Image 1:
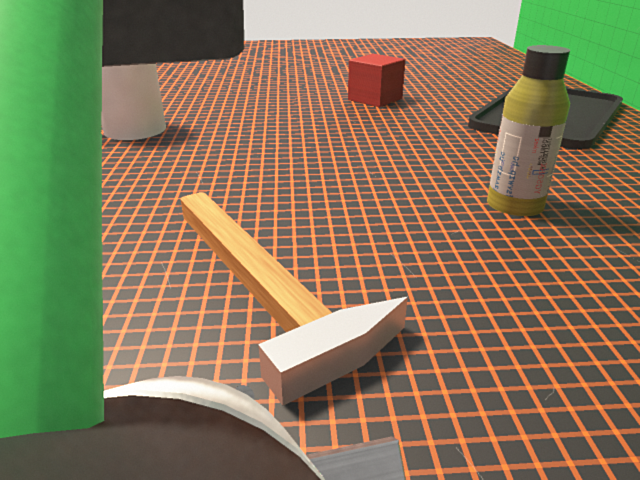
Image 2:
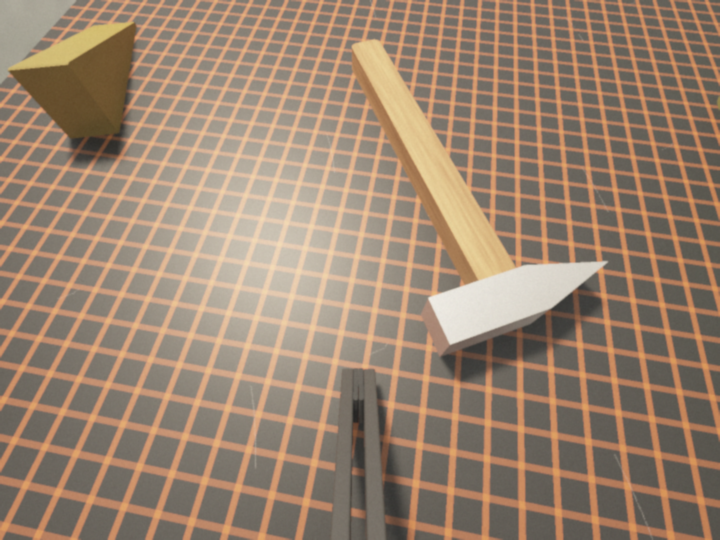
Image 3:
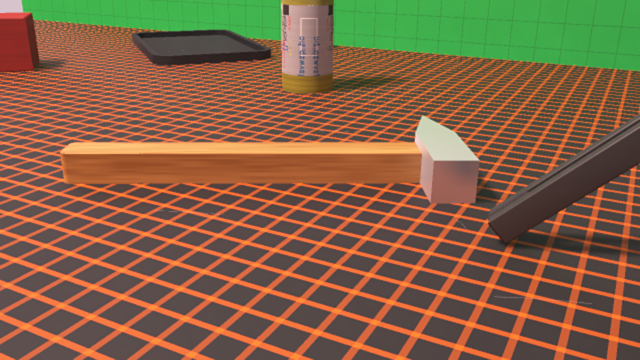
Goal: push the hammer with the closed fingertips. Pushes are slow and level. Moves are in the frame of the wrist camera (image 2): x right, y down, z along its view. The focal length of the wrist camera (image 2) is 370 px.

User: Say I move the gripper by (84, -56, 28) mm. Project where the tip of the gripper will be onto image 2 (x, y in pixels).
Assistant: (524, 251)

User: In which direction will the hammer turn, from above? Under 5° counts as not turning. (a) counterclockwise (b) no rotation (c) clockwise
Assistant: b
